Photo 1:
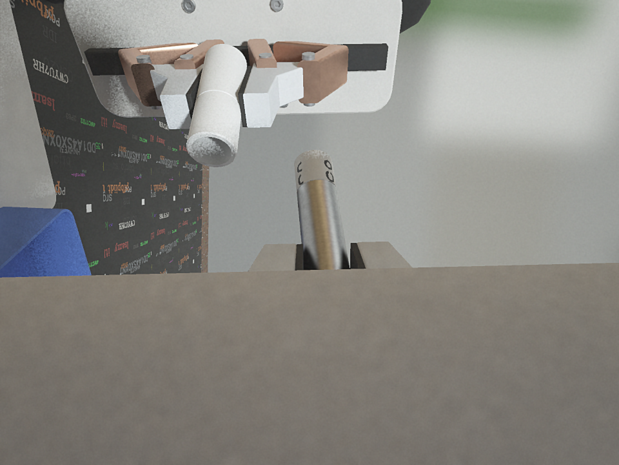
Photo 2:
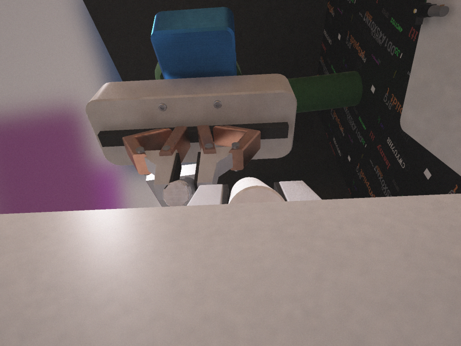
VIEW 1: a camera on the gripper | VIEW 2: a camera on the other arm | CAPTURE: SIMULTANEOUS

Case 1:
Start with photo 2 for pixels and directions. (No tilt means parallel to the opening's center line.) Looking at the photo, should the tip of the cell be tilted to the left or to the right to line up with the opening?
To the left.
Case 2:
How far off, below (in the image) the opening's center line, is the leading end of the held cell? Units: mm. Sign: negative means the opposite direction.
0.2
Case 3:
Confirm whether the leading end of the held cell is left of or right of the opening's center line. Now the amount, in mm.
Left, 28.8 mm
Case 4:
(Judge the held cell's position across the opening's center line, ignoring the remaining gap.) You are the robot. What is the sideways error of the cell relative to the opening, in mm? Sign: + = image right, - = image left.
-28.8 mm
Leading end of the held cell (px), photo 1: [312, 162]
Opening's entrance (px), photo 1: [211, 151]
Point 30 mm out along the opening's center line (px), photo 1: [197, 241]
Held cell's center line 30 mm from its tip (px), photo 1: [325, 258]
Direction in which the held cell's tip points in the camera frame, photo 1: [-0.10, -0.84, 0.53]
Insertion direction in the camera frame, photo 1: [-0.03, -0.85, 0.53]
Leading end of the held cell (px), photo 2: [175, 194]
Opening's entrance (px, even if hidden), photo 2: [249, 196]
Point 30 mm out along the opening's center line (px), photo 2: [246, 188]
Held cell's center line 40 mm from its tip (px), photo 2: [186, 187]
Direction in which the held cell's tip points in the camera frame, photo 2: [0.06, 0.03, -1.00]
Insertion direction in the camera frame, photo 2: [-0.01, 0.03, -1.00]
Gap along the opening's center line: 6.1 mm
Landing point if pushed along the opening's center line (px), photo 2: [172, 196]
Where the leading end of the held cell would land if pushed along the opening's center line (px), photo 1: [312, 146]
